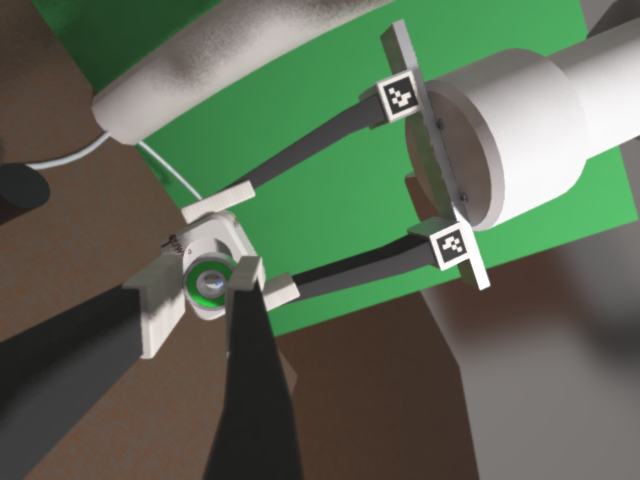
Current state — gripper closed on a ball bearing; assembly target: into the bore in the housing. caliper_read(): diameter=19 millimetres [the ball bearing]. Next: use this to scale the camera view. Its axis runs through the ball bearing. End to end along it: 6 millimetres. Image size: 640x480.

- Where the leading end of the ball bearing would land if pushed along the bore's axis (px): [225, 262]
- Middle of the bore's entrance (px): [208, 261]
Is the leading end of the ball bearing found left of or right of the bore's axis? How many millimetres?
Right, 6.6 mm
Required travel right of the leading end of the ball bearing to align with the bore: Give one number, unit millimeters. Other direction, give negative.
-6.6
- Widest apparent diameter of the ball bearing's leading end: 56 px
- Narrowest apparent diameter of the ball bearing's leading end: 52 px
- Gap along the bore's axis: 20.1 mm
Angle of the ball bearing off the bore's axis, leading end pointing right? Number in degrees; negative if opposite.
-3
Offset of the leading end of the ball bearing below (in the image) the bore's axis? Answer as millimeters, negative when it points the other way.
0.6
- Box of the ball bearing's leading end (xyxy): [186, 252, 242, 304]
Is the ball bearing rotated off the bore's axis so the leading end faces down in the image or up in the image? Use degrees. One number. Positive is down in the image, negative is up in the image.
1
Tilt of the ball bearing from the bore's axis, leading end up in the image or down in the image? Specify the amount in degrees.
Down, 1 degree
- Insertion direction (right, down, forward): [-0.05, -0.21, 0.98]
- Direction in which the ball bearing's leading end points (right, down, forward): [-0.10, -0.19, 0.98]
